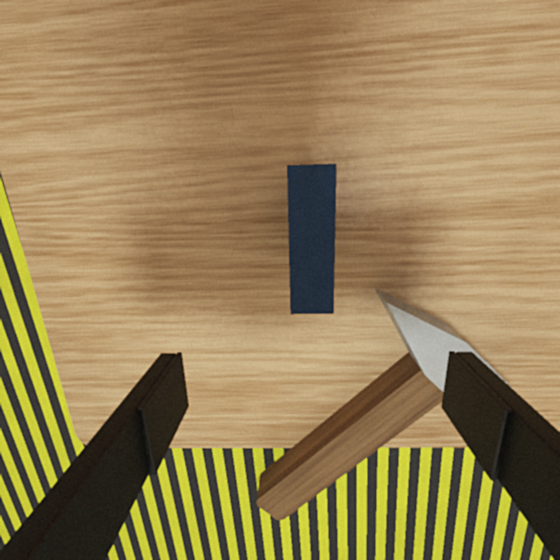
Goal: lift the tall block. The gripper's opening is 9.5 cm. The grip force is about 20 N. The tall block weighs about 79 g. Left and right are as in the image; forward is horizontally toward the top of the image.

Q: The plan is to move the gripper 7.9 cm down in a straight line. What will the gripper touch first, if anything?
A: The hammer
